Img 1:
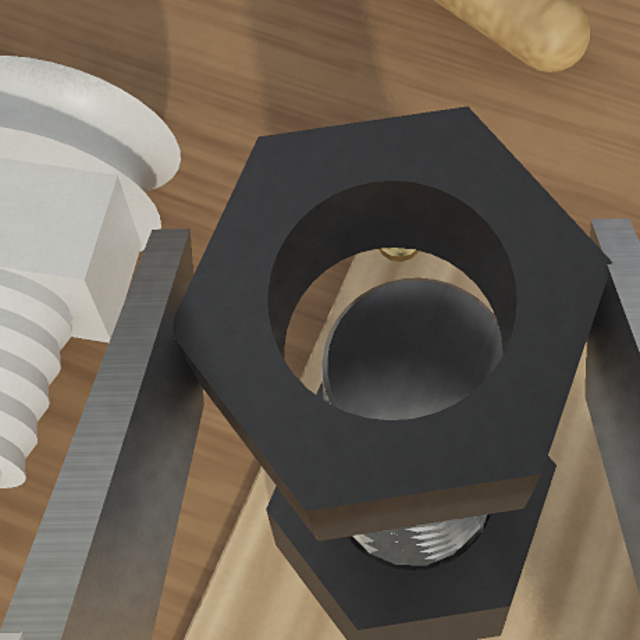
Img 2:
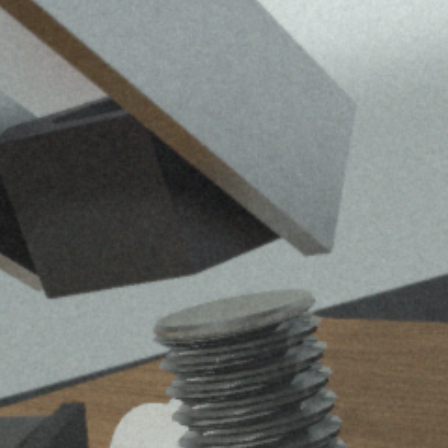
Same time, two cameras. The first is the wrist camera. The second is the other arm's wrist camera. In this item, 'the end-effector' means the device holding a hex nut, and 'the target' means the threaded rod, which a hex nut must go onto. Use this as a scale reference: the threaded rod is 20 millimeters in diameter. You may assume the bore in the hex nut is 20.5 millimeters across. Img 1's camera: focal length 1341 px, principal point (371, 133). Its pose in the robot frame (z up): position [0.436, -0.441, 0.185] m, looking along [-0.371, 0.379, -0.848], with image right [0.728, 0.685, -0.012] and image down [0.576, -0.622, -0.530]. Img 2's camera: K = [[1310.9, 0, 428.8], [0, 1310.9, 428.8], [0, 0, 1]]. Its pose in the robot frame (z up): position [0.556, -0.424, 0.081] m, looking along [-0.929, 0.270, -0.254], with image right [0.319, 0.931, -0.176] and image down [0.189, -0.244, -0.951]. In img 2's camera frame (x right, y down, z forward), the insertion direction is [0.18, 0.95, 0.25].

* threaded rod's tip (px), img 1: (417, 362)
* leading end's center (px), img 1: (393, 351)
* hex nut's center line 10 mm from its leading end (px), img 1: (392, 320)
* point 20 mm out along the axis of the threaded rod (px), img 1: (421, 273)
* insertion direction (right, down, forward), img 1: [0.01, 0.53, 0.85]
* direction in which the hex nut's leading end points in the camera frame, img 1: [0.02, 0.41, 0.91]
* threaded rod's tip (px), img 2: (233, 307)
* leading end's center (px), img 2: (189, 243)
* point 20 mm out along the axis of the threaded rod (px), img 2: (195, 135)
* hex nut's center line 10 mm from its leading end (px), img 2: (161, 158)
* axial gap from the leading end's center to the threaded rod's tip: 8.3 mm
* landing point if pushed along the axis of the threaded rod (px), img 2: (204, 313)
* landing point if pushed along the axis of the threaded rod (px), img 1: (393, 384)

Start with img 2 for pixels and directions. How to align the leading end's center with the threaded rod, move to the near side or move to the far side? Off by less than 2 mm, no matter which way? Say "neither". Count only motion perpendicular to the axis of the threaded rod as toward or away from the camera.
neither

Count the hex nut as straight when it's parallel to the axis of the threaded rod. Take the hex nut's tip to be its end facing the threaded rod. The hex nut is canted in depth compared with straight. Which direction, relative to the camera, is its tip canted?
Away from the camera

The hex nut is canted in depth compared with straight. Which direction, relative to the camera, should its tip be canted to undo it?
Toward the camera

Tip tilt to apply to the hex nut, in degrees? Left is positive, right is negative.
+5°

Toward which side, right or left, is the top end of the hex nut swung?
left

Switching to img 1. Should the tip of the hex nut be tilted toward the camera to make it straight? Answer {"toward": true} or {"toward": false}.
{"toward": true}

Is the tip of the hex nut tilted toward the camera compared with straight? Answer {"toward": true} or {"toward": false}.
{"toward": false}
